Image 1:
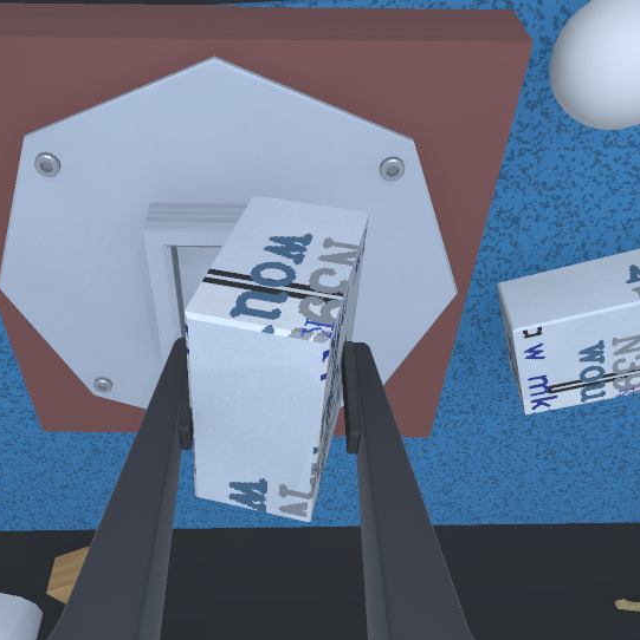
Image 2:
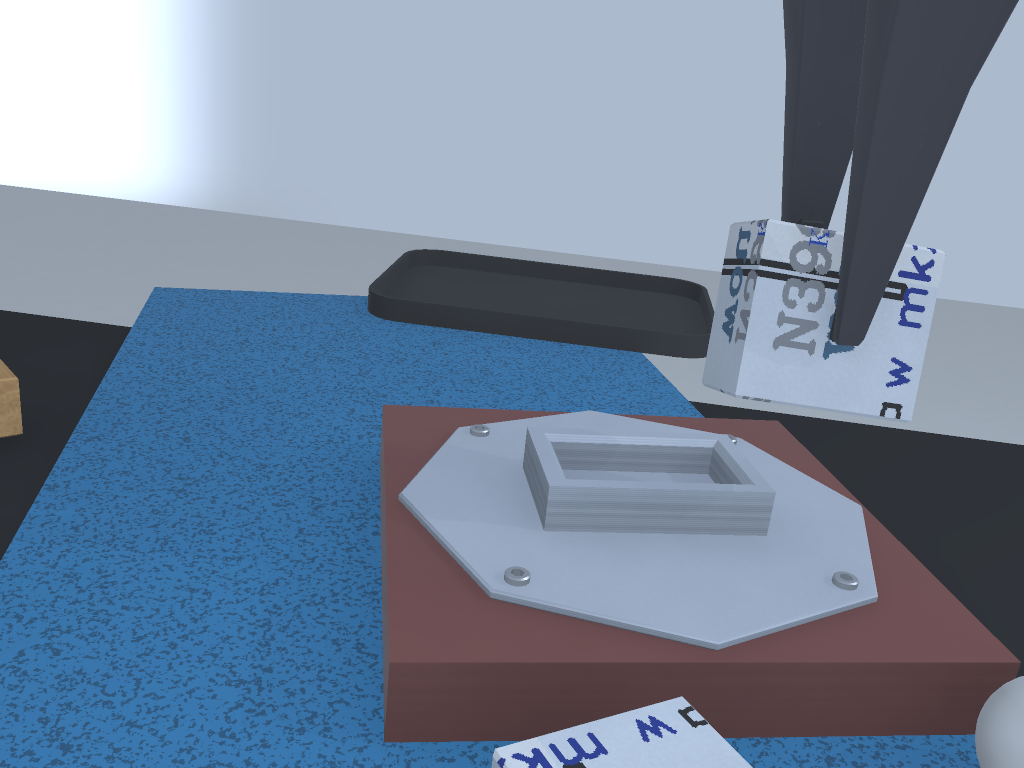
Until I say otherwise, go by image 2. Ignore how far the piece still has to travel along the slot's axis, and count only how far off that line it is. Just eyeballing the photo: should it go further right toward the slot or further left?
It should go further left.
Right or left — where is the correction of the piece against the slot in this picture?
Left
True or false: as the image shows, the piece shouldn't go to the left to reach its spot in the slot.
False
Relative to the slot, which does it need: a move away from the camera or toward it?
away
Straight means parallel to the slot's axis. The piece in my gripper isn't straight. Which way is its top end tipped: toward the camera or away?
Away from the camera.
